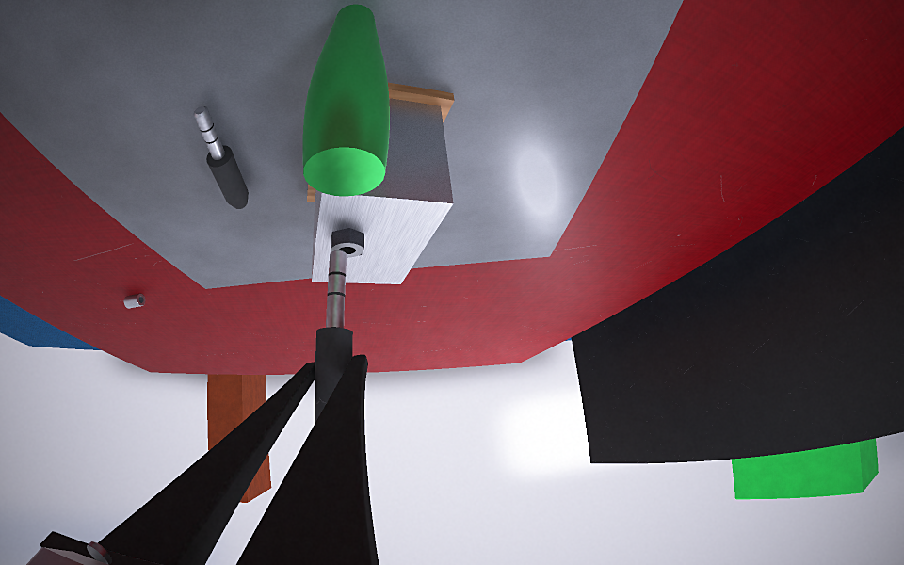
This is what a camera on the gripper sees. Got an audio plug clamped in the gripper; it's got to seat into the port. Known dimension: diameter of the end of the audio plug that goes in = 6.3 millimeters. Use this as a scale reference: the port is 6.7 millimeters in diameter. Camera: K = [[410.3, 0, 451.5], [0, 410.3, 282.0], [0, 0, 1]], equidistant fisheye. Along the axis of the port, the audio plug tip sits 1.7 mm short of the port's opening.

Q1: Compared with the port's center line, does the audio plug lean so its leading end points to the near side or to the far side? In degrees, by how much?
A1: 1° to the near side

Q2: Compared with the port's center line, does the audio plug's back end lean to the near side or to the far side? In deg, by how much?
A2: 1° to the far side

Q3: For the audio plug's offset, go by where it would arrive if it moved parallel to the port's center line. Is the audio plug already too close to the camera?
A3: Yes

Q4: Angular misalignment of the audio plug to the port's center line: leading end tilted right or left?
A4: right

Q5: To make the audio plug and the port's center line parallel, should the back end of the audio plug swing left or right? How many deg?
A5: 3° right

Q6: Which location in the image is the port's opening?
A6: [347, 250]

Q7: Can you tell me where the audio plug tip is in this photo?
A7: [338, 252]

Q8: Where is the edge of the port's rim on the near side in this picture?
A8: [347, 246]

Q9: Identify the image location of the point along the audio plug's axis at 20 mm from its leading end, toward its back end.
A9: [335, 304]

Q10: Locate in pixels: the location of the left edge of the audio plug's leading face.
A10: [332, 251]

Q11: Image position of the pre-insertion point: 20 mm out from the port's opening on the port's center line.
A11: [347, 301]

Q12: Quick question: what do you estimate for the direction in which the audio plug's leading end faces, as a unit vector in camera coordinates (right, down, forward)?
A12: [-0.05, -0.94, 0.35]

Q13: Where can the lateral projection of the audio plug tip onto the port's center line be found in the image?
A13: [347, 254]

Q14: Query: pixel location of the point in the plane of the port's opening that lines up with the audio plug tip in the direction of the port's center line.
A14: [338, 248]

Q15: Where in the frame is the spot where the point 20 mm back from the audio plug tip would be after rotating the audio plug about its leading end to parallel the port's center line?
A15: [338, 303]

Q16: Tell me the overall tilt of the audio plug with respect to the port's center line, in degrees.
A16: 3
